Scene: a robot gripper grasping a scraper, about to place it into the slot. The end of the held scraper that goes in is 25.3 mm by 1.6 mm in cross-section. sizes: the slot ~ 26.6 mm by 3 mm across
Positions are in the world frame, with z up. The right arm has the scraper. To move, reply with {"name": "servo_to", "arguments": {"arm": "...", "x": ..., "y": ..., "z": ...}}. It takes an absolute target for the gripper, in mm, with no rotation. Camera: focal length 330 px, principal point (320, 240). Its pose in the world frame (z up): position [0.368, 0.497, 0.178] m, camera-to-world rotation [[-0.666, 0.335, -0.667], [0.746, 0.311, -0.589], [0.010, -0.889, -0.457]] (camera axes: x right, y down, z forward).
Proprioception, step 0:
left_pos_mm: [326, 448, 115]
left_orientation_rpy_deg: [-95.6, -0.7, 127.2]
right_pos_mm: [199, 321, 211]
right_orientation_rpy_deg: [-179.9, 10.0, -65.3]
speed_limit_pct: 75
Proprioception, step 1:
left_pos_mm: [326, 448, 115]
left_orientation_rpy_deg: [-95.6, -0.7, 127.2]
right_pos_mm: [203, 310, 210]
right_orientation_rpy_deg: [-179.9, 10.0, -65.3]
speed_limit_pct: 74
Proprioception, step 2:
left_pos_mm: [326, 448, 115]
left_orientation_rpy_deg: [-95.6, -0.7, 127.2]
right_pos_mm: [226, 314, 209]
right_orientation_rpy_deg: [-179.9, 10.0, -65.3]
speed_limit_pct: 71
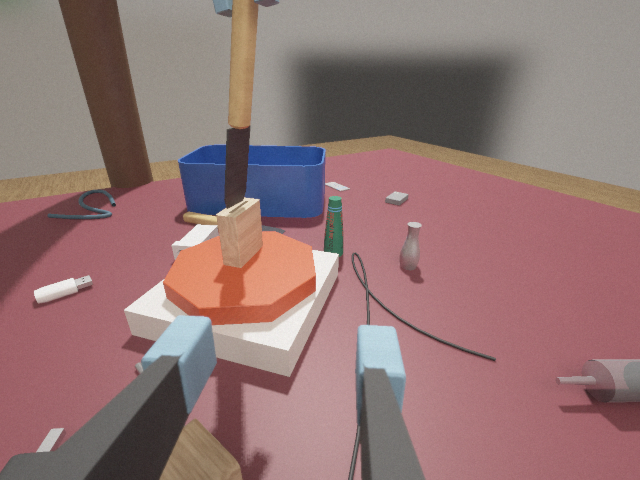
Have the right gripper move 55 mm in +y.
{"name": "servo_to", "arguments": {"arm": "right", "x": 226, "y": 369, "z": 209}}

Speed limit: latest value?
71%
